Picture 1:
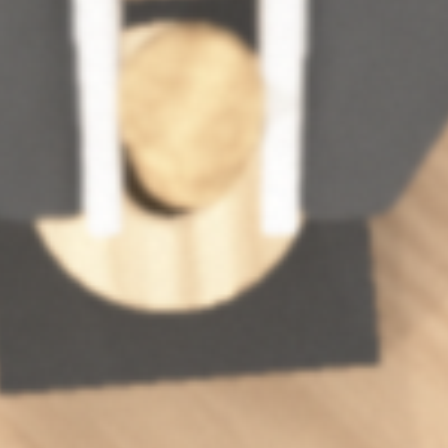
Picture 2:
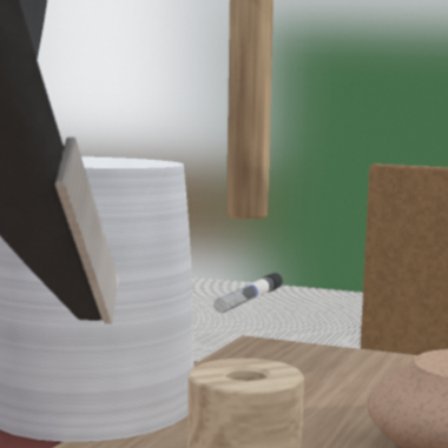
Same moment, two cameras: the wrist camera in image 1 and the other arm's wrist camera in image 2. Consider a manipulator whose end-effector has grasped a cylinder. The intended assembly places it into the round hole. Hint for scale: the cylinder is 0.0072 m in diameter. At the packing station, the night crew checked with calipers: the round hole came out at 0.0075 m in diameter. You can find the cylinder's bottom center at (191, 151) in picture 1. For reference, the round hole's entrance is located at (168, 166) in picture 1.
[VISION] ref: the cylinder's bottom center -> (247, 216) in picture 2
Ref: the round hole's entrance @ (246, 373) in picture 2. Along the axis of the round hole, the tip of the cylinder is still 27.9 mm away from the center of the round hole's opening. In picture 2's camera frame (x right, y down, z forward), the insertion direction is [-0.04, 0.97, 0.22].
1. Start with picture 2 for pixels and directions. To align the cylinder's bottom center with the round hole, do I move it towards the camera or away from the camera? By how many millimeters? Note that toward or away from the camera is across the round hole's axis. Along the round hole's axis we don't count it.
1.7 mm towards
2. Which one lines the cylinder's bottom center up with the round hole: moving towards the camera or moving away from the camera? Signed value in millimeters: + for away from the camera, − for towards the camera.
-1.7
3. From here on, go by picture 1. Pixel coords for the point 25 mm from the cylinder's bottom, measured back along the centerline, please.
(191, 130)
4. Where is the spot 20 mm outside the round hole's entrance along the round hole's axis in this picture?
(165, 154)
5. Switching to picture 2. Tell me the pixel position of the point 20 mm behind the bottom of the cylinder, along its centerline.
(249, 98)
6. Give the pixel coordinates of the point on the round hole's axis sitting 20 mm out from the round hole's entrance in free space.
(248, 263)
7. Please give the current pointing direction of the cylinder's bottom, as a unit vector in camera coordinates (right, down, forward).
[-0.03, 0.97, 0.23]
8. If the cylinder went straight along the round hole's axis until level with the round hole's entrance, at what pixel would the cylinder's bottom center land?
(243, 370)
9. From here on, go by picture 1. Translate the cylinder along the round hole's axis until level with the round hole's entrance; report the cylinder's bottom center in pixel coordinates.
(192, 168)
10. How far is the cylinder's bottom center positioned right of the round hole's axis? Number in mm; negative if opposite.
1.7
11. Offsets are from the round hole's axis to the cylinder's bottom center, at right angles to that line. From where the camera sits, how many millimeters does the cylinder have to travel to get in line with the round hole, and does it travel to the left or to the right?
1.7 mm, to the left
